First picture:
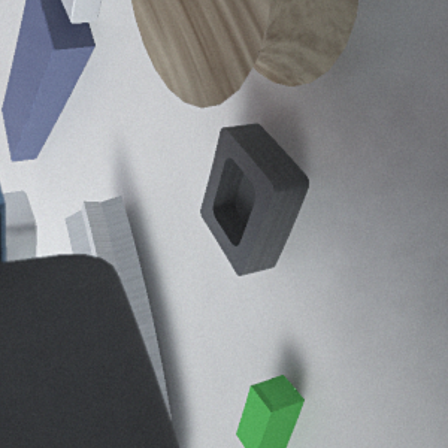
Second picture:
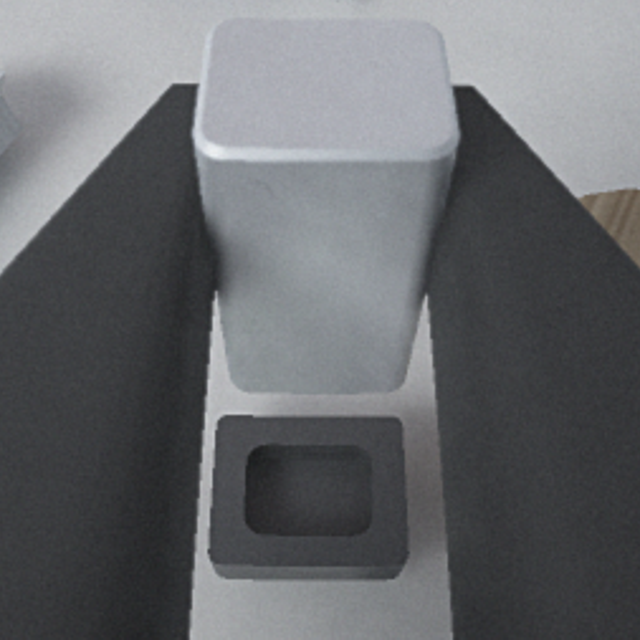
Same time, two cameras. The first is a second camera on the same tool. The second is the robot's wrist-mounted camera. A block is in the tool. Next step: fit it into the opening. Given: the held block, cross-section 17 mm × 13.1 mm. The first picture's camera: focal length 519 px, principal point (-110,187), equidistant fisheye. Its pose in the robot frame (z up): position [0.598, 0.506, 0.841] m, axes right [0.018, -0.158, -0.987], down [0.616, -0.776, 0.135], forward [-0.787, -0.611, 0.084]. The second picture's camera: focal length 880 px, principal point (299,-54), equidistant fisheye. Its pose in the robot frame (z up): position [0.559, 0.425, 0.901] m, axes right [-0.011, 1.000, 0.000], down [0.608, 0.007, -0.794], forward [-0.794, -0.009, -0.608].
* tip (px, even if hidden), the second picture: (317,337)
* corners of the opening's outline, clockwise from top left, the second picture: (247,443), (371,444), (374,535), (242,534)
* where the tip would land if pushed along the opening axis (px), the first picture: (233,201)
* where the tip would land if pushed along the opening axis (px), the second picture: (311,489)
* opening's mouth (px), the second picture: (309,489)
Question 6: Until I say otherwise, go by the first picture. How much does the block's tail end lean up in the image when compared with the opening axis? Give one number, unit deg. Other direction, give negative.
0.0
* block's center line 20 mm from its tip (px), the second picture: (321,226)
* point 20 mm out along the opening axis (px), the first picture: (163,214)
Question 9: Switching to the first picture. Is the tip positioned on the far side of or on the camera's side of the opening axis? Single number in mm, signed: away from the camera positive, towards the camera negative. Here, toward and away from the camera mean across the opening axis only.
0
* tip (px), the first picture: (30,234)
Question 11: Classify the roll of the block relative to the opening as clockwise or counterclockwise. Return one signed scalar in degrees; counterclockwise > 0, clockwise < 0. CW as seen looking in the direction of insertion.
0.0
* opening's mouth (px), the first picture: (232,202)
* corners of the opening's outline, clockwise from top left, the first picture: (227,152), (258,191), (236,251), (210,211)
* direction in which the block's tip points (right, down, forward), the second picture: [0.00, 0.79, 0.61]
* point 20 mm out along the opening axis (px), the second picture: (310,446)
